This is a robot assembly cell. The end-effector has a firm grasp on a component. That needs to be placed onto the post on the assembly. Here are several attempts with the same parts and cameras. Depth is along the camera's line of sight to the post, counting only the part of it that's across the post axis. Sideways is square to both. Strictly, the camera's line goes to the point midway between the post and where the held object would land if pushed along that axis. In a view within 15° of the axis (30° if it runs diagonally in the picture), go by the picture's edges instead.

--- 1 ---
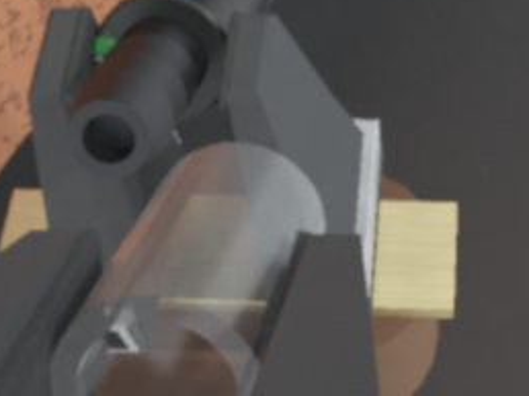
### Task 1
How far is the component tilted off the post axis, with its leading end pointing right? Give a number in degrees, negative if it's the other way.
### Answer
+3
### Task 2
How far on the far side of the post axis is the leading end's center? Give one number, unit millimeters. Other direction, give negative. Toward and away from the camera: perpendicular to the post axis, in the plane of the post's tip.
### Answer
-10.8
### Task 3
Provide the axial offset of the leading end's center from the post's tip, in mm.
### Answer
22.8 mm

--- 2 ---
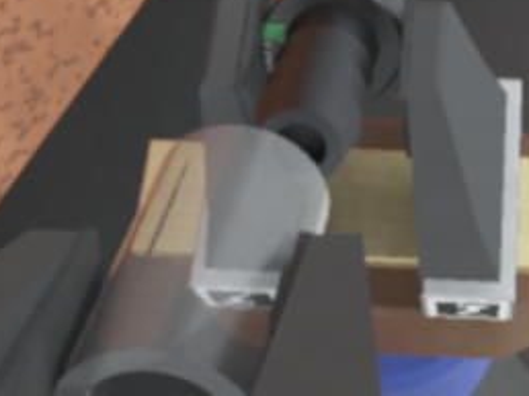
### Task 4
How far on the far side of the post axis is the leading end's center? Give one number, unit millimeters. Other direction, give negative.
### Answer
-3.2
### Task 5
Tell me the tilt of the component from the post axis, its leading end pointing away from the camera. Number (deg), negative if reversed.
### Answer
-7
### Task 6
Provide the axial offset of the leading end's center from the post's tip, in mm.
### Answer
17.2 mm

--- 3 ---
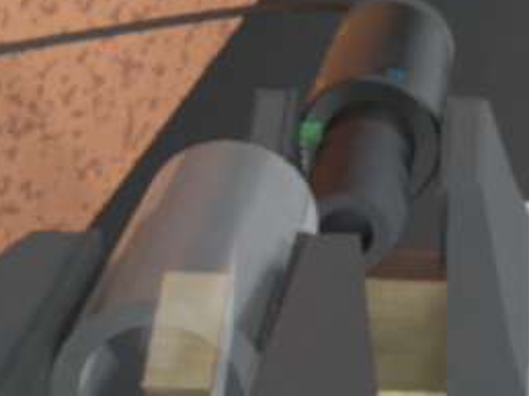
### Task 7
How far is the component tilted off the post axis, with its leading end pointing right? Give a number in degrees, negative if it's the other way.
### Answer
-2
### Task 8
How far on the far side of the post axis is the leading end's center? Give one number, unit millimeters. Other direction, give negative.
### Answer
-4.1
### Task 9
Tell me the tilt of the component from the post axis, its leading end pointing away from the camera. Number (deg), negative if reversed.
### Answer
-2
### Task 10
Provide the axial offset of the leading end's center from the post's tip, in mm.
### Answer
13.1 mm

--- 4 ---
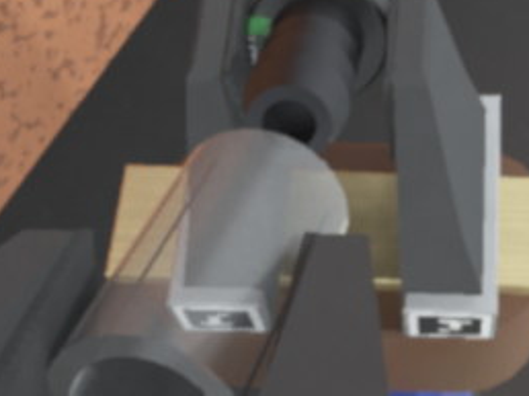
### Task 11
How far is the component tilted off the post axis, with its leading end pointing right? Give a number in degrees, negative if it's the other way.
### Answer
+7
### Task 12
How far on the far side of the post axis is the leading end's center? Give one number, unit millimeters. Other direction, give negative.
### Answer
+0.2
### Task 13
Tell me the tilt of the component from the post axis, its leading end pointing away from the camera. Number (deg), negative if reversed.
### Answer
-10
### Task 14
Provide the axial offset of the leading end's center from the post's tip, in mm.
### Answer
18.7 mm

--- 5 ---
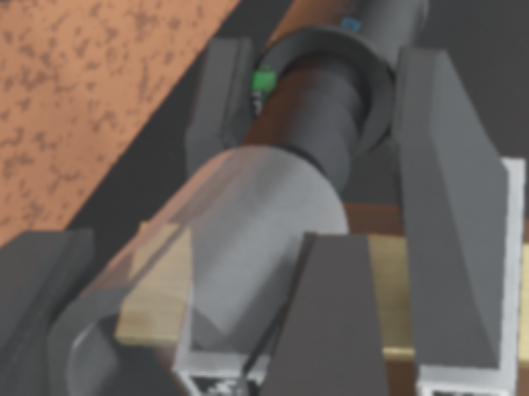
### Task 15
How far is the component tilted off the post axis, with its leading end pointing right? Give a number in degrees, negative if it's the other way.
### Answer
+7
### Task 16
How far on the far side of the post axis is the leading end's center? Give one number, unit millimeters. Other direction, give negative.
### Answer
0.0
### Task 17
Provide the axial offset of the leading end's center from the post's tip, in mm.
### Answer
10.1 mm

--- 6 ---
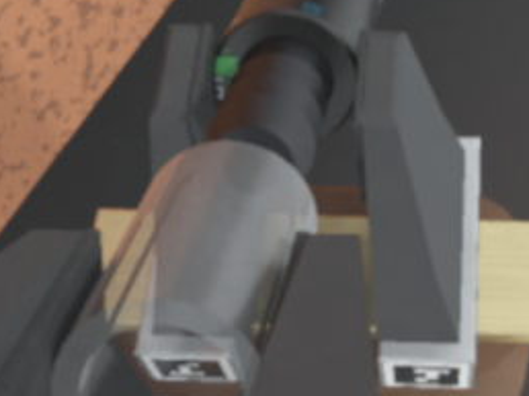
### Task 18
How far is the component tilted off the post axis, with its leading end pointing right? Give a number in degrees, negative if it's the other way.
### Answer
0
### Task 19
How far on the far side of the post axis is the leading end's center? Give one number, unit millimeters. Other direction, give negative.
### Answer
0.0
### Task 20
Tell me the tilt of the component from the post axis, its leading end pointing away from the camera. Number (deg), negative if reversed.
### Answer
0
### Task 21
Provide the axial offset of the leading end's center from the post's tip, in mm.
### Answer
12.7 mm

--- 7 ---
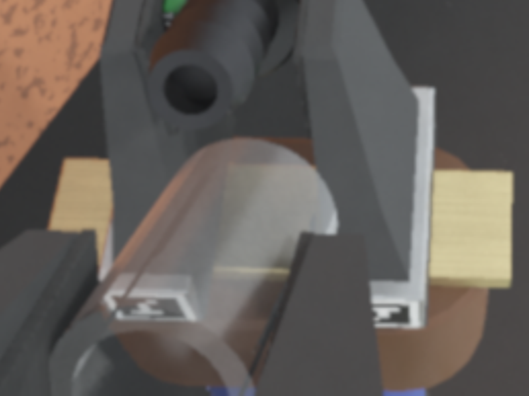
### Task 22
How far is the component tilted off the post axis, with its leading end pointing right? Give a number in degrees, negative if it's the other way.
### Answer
+5
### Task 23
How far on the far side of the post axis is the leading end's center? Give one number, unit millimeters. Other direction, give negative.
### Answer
+0.4
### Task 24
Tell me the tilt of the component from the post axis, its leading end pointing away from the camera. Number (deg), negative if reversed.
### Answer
-4
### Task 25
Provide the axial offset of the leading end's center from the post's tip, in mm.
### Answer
22.3 mm

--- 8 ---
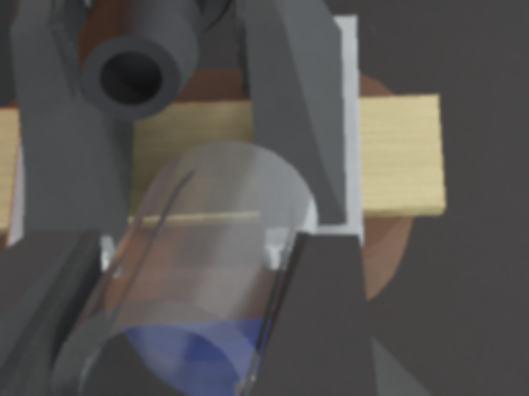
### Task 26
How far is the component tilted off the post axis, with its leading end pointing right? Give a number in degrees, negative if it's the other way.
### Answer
+9
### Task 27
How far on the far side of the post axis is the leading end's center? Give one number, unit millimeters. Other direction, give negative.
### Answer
+11.4
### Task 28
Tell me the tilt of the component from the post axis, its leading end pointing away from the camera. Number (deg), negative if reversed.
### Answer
+5
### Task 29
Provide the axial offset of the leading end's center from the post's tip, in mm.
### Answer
9.0 mm
